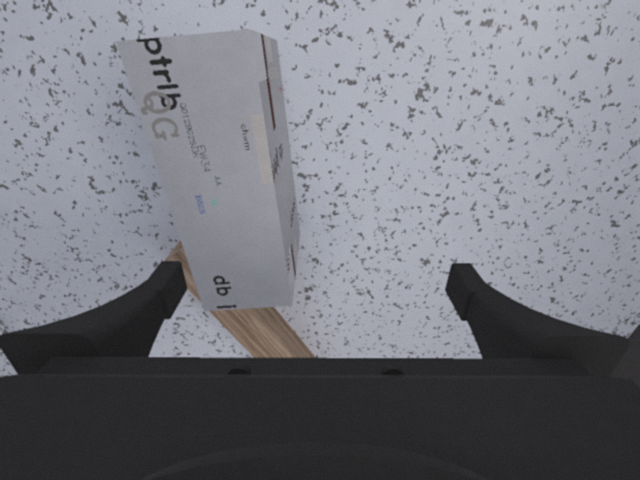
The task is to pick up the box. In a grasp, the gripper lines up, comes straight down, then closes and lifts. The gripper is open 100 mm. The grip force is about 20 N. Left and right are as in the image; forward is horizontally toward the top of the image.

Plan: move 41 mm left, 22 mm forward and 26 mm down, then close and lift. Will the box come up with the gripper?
Yes.
